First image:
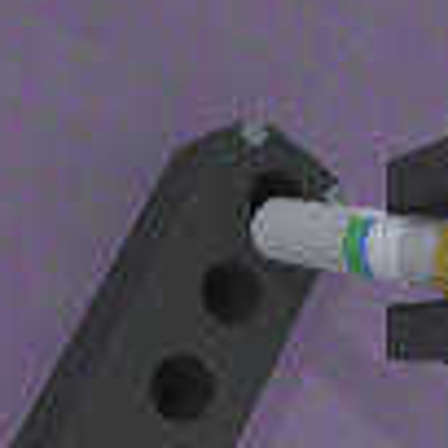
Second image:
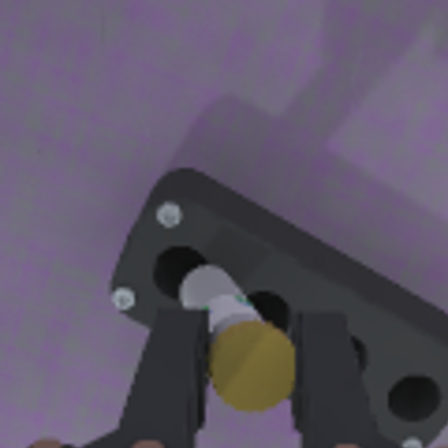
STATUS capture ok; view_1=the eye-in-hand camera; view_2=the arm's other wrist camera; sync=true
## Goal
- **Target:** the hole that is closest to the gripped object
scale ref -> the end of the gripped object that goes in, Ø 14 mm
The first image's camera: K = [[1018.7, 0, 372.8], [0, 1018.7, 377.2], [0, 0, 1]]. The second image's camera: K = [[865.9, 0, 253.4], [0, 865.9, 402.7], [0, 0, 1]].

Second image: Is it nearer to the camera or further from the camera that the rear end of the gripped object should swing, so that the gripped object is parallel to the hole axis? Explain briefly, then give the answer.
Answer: Tip at (207, 291)
50 mm back along its center line: (242, 349)
If it were straight, that would be at (194, 384)
The difference has a component of 39.0 px nearer to the camera
At about 4.27 px/mm, that's 39.0 / 4.27 = 9.1 mm
Its rear end leans asin(9.1 / 50) = 10° that way, so its tip points further from the camera
So: Further
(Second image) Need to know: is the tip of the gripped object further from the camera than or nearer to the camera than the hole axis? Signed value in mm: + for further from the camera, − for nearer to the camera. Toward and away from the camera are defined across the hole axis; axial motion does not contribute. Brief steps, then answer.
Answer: The second image: tip at (207, 291), hole at (181, 273)
The first image: tip at (274, 228), hole at (277, 202)
Let g be the gap along the axis, d the offset away from the second image's camera, and s the offset to the right in the second image
s ≈ 7.3 mm
In the second image it looks 3.1 mm out along the axis: 0.37 g + 0.93 d - 0.04 s = 3.1
In the first image it looks -2.4 mm out along the axis: 0.52 g - 0.75 d - 0.41 s = -2.4
Solving: g = 4.1 mm, d = 2.0 mm
So: +2.0
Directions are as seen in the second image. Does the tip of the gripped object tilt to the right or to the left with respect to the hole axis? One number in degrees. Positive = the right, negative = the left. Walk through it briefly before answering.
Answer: Tip at (207, 291)
50 mm back along its center line: (242, 349)
If it were straight, that would be at (194, 384)
The difference has a component of 40.6 px to the right
At about 4.82 px/mm, that's 40.6 / 4.82 = 8.4 mm
Its rear end leans asin(8.4 / 50) = 10° that way, so its tip points to the left
So: -10
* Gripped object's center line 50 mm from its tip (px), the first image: (432, 253)
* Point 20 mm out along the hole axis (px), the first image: (323, 189)
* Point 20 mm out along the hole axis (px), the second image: (175, 304)
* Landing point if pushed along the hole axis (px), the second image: (207, 285)
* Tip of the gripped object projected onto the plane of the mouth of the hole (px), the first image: (265, 230)
